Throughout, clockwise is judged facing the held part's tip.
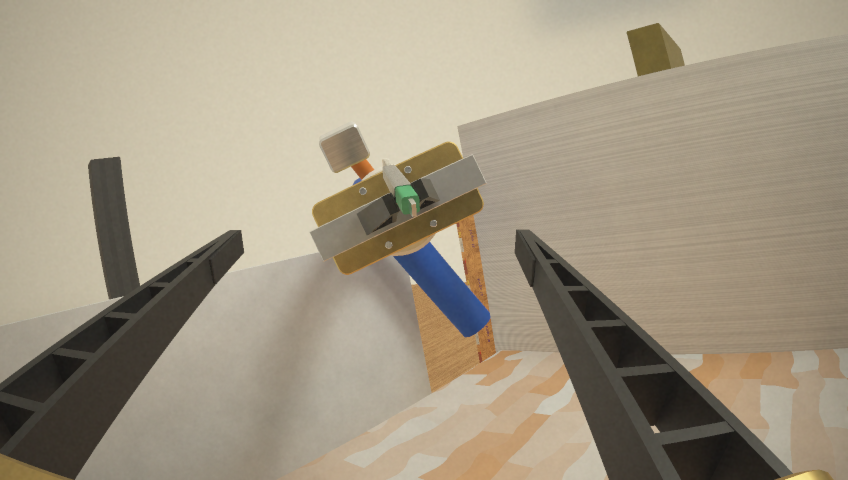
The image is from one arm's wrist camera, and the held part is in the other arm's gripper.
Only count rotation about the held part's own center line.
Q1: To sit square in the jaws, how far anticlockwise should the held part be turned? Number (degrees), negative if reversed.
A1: 18
